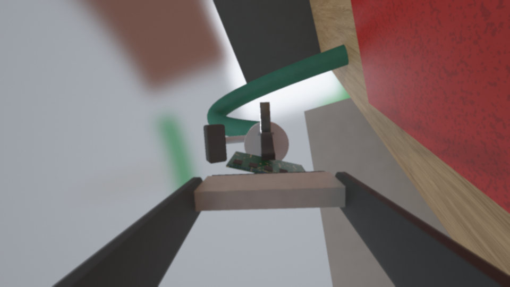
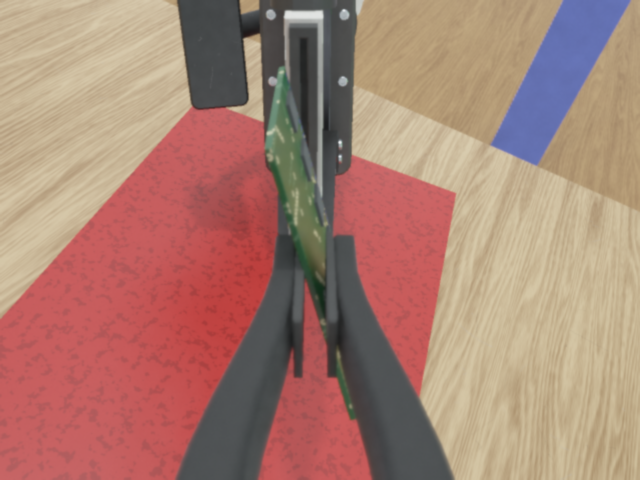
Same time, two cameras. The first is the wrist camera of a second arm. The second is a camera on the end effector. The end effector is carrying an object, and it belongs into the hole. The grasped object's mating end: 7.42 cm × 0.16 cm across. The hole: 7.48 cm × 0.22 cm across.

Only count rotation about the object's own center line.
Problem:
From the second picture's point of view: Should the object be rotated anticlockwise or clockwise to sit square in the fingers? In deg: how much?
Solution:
clockwise, 15°
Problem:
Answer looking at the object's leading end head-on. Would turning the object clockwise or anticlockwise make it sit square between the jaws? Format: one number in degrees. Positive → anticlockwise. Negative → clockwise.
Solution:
15
